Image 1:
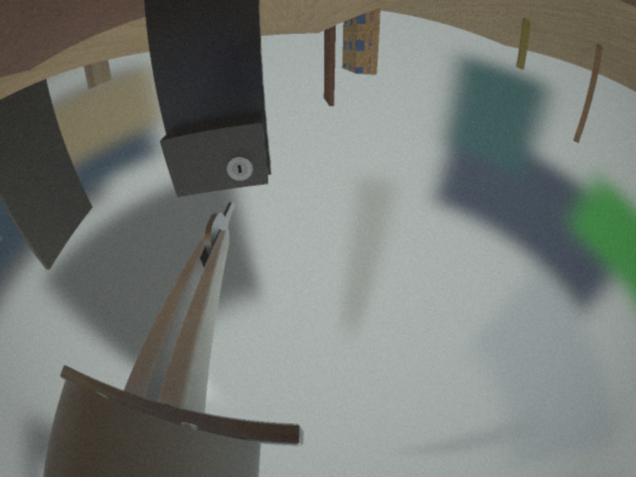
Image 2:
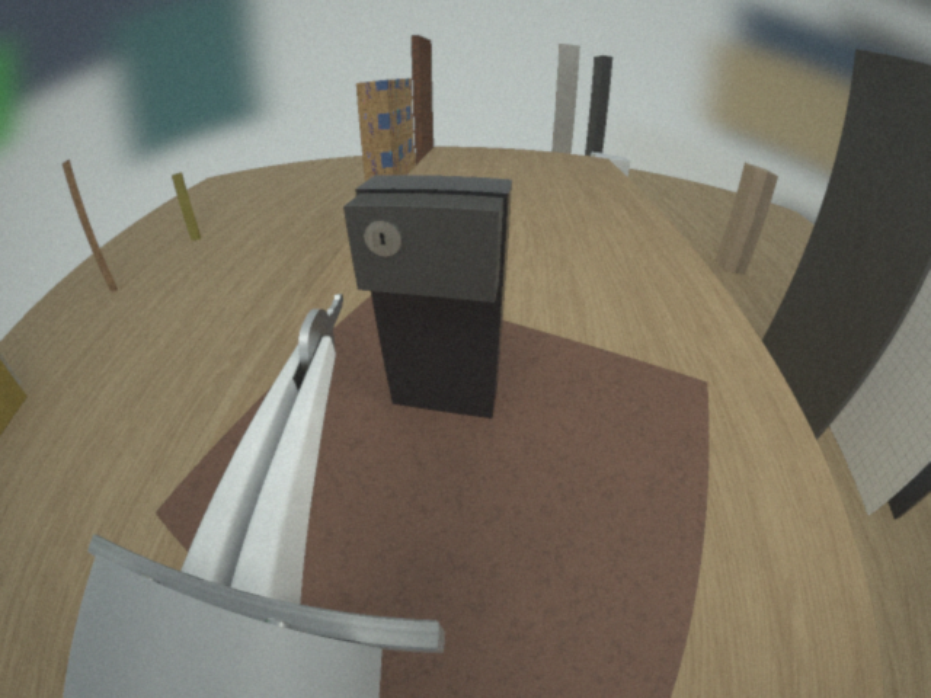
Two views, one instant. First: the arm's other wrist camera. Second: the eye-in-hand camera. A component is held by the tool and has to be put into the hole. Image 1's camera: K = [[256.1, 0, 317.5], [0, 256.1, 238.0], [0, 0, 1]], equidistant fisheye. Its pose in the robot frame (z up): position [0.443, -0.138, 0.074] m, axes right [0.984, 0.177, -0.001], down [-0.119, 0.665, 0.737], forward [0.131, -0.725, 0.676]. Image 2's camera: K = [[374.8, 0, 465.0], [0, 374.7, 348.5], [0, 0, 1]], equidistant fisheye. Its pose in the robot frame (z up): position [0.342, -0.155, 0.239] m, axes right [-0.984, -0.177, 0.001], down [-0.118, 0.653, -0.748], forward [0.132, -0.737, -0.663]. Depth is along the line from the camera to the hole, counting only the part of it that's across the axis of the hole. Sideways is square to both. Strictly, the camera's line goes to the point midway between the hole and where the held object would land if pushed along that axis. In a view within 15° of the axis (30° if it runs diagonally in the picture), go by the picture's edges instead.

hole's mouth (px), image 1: (239, 169)
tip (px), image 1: (232, 203)
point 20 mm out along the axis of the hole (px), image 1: (237, 181)
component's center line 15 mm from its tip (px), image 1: (226, 218)
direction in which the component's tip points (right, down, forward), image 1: [0.00, -0.67, 0.74]
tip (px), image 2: (340, 295)
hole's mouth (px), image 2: (382, 239)
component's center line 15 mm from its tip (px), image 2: (330, 318)
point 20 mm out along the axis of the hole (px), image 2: (367, 257)
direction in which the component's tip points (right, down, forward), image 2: [0.00, -0.67, 0.74]
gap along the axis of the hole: 50.5 mm
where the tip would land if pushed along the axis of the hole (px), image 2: (383, 242)
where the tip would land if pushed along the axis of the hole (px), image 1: (239, 166)
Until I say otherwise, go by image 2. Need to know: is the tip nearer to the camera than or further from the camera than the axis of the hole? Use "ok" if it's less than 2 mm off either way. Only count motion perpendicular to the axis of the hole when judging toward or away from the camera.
ok
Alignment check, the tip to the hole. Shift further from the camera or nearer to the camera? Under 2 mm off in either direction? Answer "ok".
ok
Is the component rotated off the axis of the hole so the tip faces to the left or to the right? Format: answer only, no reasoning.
left
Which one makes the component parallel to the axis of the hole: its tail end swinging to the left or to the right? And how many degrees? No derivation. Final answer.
left, 8 deg
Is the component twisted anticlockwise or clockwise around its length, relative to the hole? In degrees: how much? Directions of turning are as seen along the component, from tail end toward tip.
Can't tell exactly from this view: somewhere between 9 deg clockwise and 22 deg anticlockwise. I'd look again from closer, or from another side.
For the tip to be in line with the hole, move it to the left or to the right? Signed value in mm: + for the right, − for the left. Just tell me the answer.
-1.3
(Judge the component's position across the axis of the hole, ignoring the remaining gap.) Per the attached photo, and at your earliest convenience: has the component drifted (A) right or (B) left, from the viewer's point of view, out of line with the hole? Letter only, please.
A
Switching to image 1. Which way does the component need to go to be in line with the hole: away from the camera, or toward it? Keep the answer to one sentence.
It needs to go away from the camera.
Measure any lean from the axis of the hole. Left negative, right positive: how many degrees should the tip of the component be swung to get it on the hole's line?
-10°
